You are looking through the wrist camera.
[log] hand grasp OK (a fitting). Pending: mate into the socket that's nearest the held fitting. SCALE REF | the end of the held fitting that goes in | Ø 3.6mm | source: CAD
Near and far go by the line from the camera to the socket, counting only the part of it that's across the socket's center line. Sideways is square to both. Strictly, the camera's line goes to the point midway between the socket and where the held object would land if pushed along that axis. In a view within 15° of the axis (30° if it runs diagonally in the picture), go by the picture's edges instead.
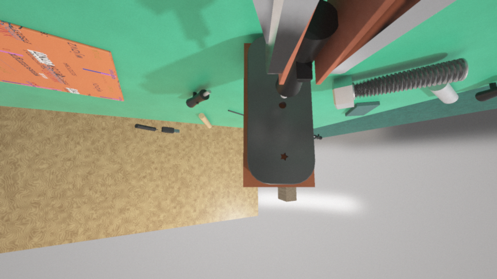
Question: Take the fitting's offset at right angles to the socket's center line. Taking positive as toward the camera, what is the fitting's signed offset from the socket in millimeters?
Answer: -1.0 mm

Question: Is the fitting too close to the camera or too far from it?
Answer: Too far

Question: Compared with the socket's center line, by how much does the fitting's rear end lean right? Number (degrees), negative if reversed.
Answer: -1.0

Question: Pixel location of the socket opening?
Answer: (282, 104)

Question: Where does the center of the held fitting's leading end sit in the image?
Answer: (284, 94)

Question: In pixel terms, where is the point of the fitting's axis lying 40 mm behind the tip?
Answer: (312, 27)

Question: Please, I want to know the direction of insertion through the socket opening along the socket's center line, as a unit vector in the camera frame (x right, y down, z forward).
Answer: [0.01, 0.14, 0.99]

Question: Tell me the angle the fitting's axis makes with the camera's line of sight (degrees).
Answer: 24.9 deg

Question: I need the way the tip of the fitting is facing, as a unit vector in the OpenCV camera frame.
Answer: [0.03, 0.14, 0.99]

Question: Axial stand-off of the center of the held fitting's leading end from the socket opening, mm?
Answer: 9.8 mm

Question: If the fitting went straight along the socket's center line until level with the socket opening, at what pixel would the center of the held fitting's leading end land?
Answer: (280, 102)

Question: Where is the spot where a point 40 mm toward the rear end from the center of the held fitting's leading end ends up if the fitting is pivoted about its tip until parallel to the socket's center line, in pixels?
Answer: (315, 27)
